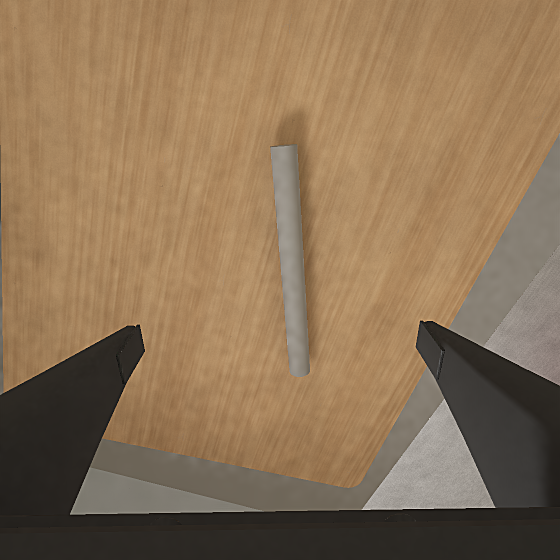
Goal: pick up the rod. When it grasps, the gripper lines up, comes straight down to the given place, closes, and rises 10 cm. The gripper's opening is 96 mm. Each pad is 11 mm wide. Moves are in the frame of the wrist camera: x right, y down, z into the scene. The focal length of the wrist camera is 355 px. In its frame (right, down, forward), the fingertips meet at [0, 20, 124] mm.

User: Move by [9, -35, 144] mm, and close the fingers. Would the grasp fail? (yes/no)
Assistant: no

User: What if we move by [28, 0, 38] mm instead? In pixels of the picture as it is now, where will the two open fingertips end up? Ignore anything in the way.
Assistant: [237, 324] and [447, 321]

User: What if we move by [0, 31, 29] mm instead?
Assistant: [168, 398] and [391, 395]

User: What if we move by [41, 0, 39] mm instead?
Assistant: [265, 324] and [474, 320]

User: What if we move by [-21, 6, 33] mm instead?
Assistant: [122, 338] and [340, 335]
